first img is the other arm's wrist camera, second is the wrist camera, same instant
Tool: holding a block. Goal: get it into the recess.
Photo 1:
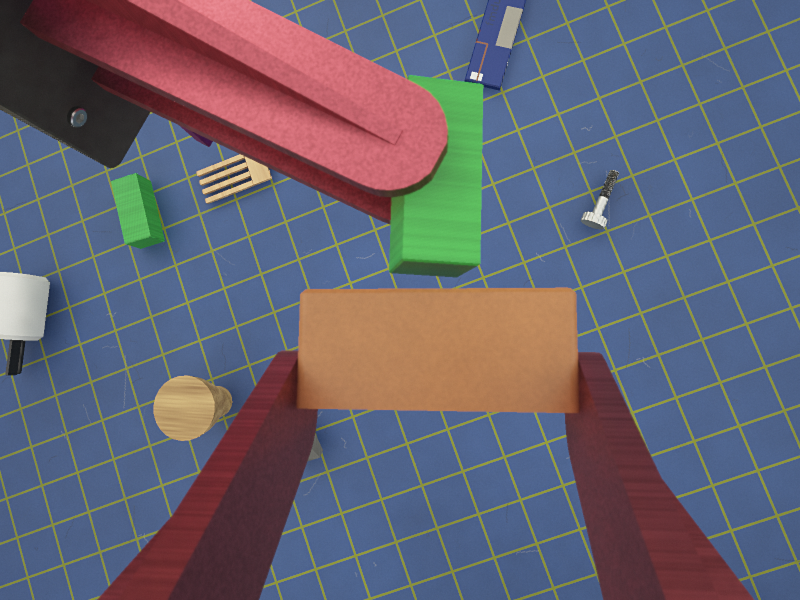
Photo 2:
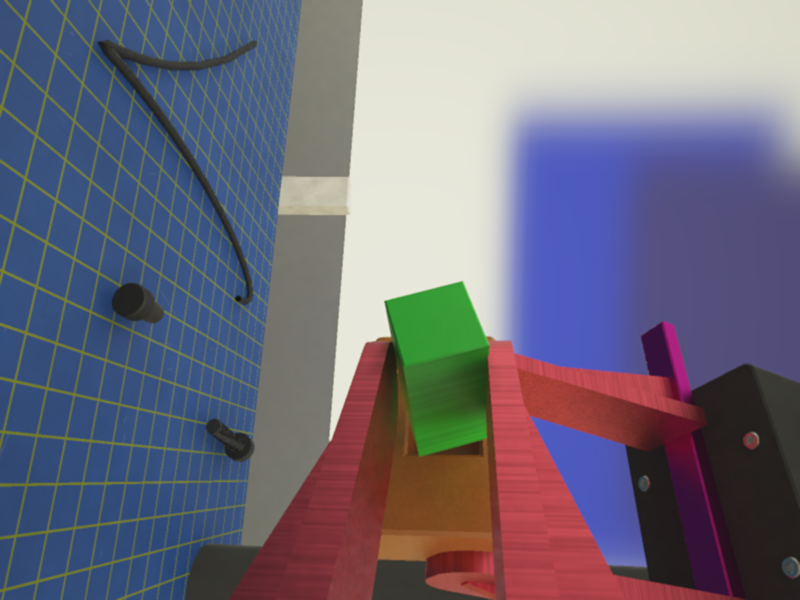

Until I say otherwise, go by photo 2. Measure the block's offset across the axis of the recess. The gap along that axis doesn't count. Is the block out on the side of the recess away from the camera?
No
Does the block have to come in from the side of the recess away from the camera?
No
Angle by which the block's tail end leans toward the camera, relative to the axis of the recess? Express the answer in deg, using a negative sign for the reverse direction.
-1.3
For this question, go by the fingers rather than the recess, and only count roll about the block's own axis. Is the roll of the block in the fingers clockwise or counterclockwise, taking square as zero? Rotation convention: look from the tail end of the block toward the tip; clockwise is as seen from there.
counterclockwise
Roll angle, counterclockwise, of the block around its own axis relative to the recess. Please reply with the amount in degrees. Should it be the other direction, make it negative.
+16.9
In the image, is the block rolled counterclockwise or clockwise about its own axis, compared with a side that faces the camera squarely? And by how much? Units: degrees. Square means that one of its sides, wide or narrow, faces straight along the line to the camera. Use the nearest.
counterclockwise, 11.4 degrees
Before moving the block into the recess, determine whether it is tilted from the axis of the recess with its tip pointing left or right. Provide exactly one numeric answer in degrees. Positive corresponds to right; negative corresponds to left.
0.0
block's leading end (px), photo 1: x=432, y=269
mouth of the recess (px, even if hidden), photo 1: x=443, y=297
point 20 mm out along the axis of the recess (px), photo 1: x=443, y=196
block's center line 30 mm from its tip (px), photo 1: x=436, y=122
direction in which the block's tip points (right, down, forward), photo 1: [-0.03, 0.99, -0.13]
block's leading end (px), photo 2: x=443, y=417
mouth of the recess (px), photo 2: x=443, y=419
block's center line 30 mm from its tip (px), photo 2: x=436, y=339
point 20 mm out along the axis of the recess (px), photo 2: x=439, y=375
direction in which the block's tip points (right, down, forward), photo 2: [0.10, 0.62, 0.78]
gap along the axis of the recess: 5.4 mm
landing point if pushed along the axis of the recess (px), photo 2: x=444, y=428
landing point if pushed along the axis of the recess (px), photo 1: x=432, y=297
